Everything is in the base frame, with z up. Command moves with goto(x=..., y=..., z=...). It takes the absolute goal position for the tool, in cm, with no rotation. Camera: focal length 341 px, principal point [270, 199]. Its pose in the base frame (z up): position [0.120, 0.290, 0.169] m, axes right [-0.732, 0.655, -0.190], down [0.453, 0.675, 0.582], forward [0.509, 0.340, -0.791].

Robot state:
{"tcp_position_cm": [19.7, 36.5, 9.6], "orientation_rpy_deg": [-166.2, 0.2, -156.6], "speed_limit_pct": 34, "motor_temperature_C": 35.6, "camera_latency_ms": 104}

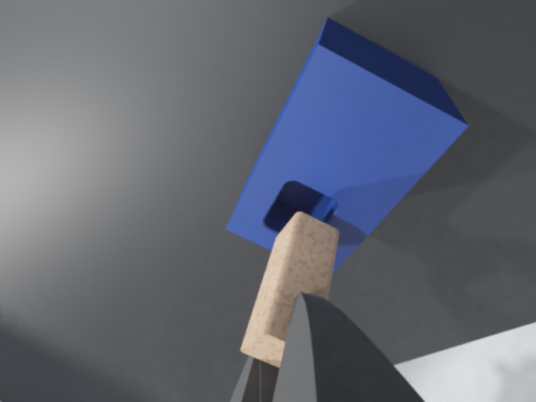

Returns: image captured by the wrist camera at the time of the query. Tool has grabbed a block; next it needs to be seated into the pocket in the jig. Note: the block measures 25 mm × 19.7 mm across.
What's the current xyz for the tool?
[19.7, 36.5, 9.6]
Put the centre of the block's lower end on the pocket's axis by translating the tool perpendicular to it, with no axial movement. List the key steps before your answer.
Now at [19.7, 36.5, 9.6]
Move by [-0.1, -0.7, 0.0]
x: 19.7 - 0.1 = 19.6
y: 36.5 - 0.7 = 35.8
z: 9.6 + 0.0 = 9.6
So: goto(x=19.6, y=35.8, z=9.6)
